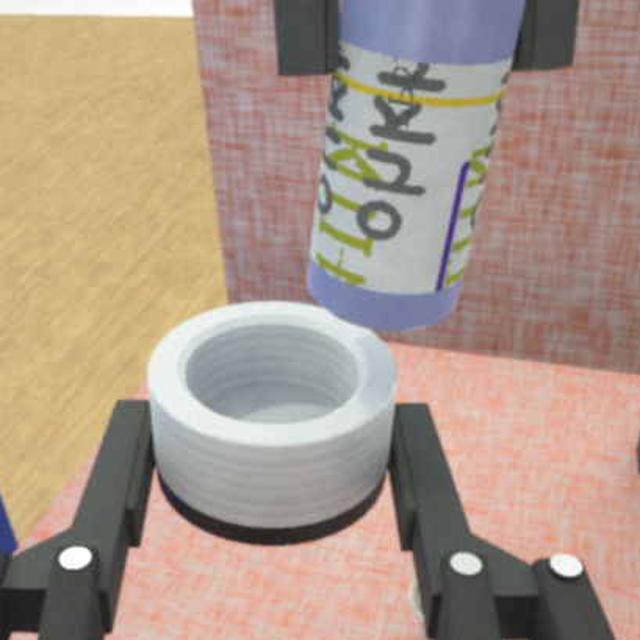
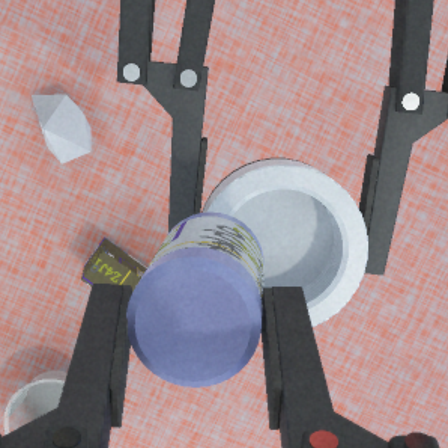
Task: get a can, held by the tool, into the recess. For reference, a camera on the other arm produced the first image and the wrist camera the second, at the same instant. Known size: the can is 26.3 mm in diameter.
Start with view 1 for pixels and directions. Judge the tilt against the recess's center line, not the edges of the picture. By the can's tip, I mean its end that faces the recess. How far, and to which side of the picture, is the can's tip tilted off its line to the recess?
4° to the left
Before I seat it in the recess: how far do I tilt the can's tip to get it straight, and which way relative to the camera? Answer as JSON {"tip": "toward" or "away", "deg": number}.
{"tip": "away", "deg": 2}
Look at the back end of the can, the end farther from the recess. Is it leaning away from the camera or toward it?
Away
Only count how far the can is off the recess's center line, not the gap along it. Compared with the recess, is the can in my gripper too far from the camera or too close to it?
It's too far from the camera.
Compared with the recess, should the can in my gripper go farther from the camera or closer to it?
It should go closer to the camera.
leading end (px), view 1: (379, 299)
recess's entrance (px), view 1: (272, 364)
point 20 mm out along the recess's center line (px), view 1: (273, 268)
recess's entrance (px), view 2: (282, 250)
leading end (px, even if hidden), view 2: (211, 262)
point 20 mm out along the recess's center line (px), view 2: (290, 265)
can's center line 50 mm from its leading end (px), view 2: (194, 318)
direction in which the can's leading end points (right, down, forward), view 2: [0.08, -0.25, 0.96]
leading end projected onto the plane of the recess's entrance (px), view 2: (211, 253)
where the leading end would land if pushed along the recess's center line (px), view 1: (374, 357)
